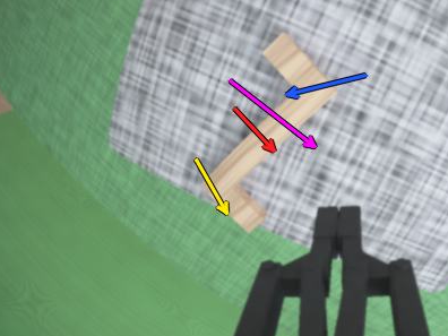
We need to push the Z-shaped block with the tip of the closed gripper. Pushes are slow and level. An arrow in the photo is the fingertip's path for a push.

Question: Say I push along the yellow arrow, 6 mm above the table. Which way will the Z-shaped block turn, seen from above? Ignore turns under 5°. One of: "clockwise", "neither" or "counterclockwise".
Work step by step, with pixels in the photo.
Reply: The push goes from (196, 159) to (226, 212).
In the photo, it goes mostly down.
The center of mass is at (263, 140).
The push's line passes left of the center of mass.
Pushing down, left of the center of mass, turns it counterclockwise.
Answer: counterclockwise
